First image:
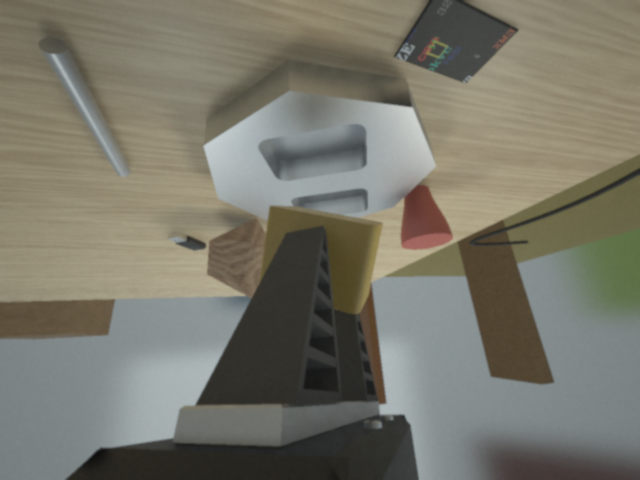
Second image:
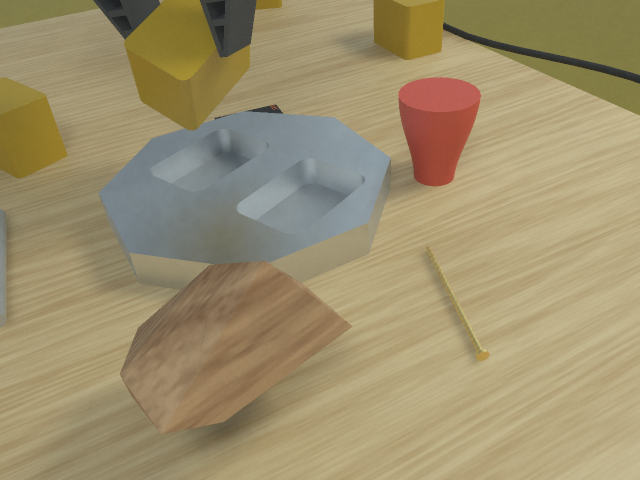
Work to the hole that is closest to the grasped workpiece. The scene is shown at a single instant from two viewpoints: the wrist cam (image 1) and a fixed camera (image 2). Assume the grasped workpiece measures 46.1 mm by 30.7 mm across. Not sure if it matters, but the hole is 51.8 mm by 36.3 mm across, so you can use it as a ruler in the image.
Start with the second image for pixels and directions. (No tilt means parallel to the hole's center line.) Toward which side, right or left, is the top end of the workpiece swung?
right
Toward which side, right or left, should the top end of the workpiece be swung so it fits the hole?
left
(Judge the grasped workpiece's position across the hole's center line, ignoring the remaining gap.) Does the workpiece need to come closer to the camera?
Yes.
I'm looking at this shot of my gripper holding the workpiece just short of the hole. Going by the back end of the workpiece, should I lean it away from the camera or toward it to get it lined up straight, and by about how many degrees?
Away from the camera, 31.5°
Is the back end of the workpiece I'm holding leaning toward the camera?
Yes.
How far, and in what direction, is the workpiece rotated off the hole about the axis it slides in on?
6.8 degrees counterclockwise
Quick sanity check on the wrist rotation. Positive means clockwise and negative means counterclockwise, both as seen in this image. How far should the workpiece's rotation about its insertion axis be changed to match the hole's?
6.8°
